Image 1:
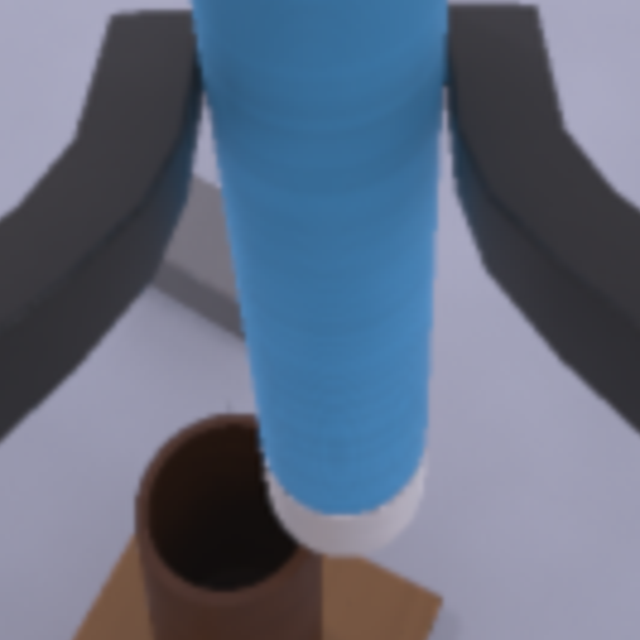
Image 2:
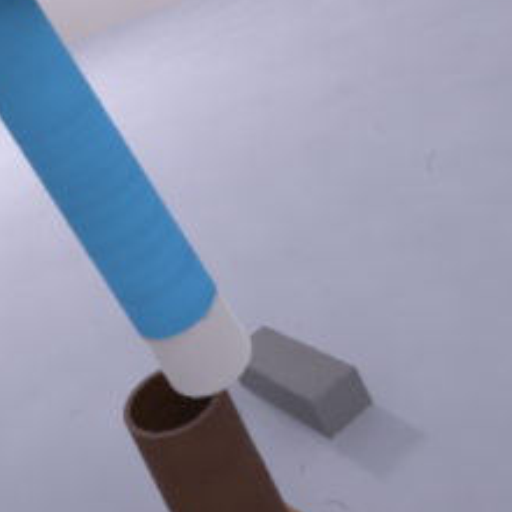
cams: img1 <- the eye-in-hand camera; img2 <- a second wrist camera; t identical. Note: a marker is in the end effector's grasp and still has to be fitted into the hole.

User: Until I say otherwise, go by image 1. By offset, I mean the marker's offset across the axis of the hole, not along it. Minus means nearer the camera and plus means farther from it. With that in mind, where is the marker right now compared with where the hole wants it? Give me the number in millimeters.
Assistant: -1 mm
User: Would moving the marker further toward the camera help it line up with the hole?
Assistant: No
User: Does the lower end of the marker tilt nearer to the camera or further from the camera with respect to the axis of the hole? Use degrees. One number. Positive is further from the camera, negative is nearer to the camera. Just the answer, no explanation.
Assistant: 7
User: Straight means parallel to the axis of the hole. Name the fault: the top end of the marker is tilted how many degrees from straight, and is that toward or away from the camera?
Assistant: 7 degrees toward the camera
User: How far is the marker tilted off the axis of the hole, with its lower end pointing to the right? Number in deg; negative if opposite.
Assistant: 2
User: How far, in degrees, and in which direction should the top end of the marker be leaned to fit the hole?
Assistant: 2° to the right
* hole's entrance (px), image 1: (229, 504)
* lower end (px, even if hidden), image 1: (346, 474)
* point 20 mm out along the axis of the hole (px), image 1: (222, 421)
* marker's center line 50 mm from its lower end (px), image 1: (336, 282)
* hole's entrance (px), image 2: (171, 397)
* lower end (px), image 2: (211, 363)
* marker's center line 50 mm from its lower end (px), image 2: (81, 158)
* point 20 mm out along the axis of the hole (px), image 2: (129, 314)
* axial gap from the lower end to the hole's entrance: 8 mm
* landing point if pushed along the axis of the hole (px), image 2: (230, 400)
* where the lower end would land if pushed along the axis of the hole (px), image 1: (345, 508)
